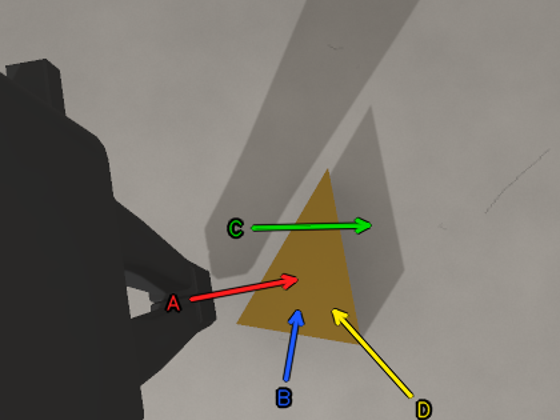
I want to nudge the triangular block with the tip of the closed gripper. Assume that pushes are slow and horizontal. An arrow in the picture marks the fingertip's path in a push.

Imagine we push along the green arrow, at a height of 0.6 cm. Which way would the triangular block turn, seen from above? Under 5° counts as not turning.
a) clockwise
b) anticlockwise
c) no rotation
a
